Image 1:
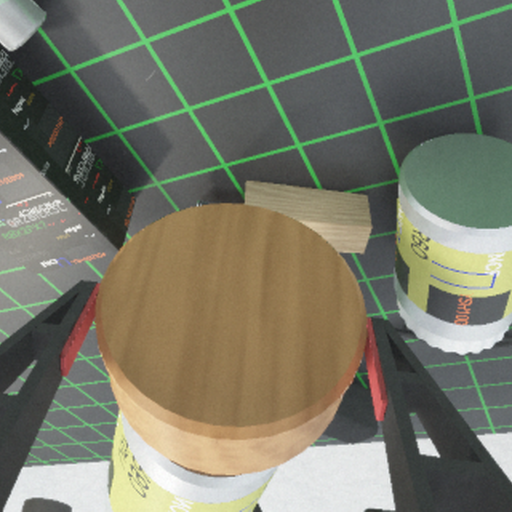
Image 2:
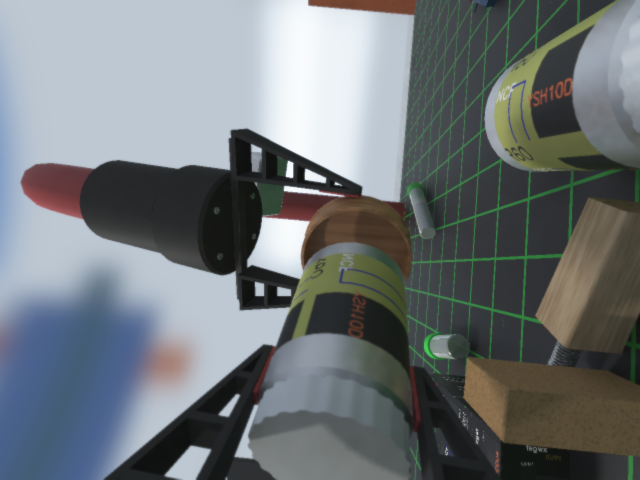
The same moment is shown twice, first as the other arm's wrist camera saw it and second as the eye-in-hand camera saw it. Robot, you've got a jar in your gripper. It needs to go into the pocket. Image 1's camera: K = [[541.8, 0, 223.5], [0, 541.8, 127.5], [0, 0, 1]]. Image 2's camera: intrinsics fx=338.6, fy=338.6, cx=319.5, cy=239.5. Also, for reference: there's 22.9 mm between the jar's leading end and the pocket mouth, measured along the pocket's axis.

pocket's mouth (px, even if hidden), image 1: (227, 345)
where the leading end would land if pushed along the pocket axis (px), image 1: (217, 345)
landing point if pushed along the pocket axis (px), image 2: (354, 265)
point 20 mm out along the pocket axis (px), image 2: (354, 276)
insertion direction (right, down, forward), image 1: [0.04, -0.80, -0.60]
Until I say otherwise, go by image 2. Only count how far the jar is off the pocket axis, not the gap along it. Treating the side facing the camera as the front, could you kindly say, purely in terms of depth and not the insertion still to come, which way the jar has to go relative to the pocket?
Toward the front
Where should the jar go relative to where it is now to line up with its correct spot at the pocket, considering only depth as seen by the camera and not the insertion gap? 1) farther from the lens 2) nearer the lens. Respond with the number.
2
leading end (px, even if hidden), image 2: (352, 283)
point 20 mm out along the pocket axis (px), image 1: (225, 381)
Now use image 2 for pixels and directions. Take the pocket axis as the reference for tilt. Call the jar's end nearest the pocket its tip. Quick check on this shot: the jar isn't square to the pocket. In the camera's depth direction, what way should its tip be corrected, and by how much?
Away from the camera, 9°
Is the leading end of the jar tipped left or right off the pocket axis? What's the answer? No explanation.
right
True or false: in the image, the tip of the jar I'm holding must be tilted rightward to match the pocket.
False
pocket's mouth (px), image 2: (355, 260)
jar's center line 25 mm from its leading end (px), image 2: (347, 315)
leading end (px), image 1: (214, 386)
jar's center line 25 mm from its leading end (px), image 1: (200, 424)
